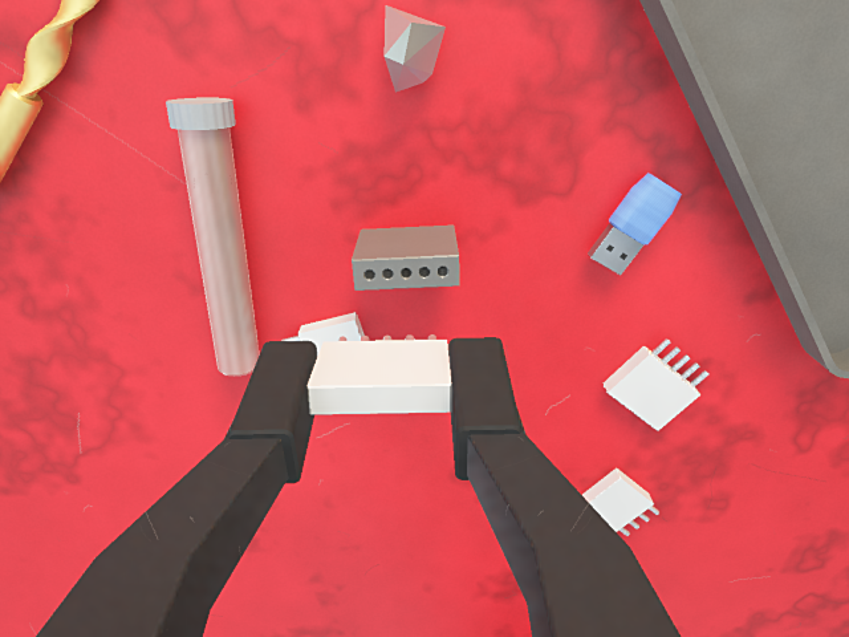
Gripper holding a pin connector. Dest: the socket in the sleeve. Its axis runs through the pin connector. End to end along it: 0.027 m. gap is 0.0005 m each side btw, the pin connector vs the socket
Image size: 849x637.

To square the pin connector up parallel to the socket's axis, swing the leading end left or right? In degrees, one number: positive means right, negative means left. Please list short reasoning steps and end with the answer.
Leading end at (387, 339)
20 mm back along its center line: (382, 381)
If it were straight, that would be at (382, 386)
The difference has a component of 0.5 px left
At about 5.11 px/mm, that's 0.5 / 5.11 = 0.1 mm
Its back end leans asin(0.1 / 20) = 0° that way
Final answer: 0

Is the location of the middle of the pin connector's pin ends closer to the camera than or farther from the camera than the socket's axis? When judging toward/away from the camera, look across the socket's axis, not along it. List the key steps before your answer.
Leading end at (387, 339), socket at (406, 273)
Gap along the axis ≈ 34.3 mm
Pushed straight in, it lands at (393, 281)
Its miss has a component of 9.5 px farther from the camera
Scale that way ≈ 3.34 px/mm
Offset = 9.5 / 3.34 = 2.8 mm
Final answer: Farther

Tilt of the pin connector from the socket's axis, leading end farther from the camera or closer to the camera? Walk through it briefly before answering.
Leading end at (387, 339)
20 mm back along its center line: (382, 381)
If it were straight, that would be at (382, 386)
The difference has a component of 5.2 px closer to the camera
At about 4.34 px/mm, that's 5.2 / 4.34 = 1.2 mm
Its back end leans asin(1.2 / 20) = 3° that way, so its leading end points farther from the camera
Final answer: Farther
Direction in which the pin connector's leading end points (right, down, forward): [-0.01, -0.38, 0.92]
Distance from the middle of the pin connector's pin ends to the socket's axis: 4.4 mm
